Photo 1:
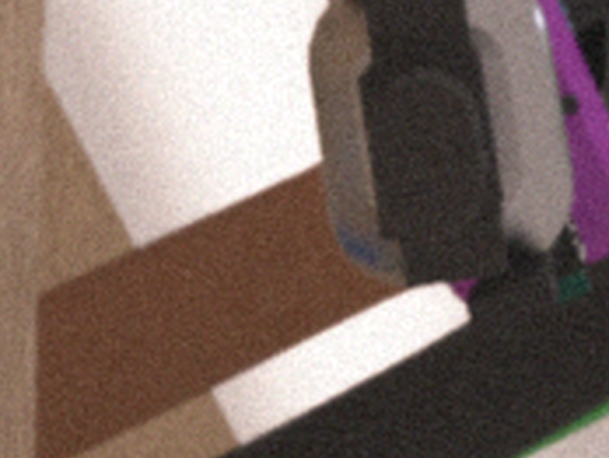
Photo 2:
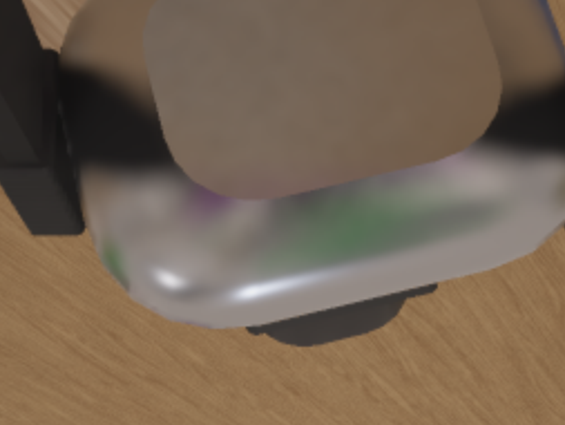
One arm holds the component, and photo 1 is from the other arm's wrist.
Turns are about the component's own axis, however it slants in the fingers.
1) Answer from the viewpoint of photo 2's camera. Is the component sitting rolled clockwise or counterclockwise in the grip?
Counterclockwise

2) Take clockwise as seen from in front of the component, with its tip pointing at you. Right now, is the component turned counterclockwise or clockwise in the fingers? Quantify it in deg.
Clockwise, 14 deg
